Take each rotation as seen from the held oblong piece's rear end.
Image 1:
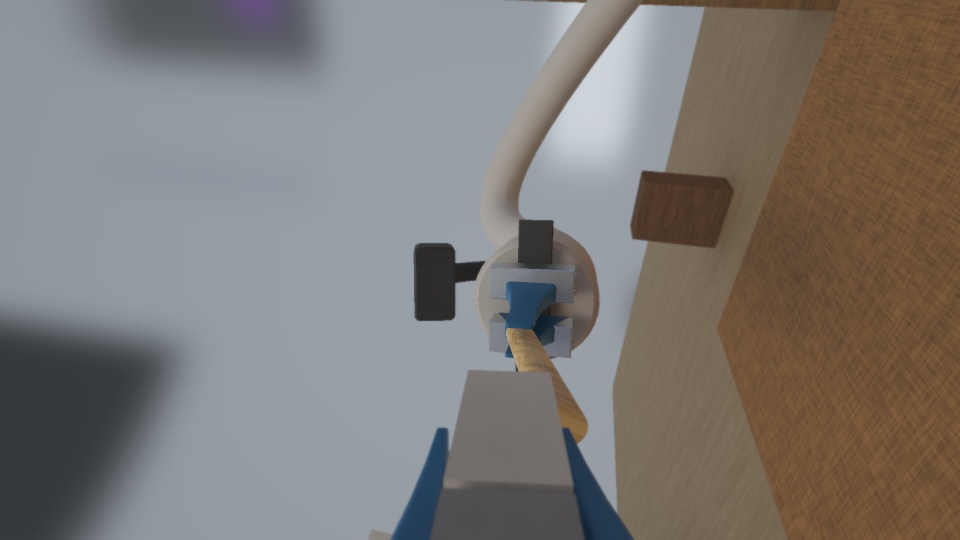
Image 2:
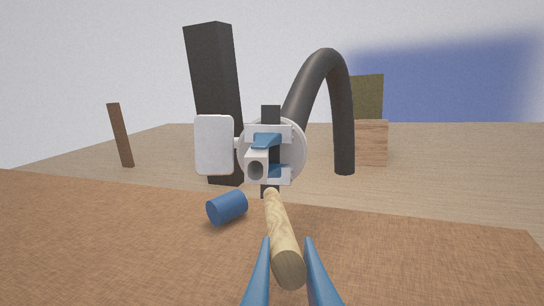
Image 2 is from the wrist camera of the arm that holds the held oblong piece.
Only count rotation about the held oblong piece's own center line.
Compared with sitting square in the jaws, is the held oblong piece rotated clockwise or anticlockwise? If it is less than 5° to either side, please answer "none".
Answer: Anticlockwise
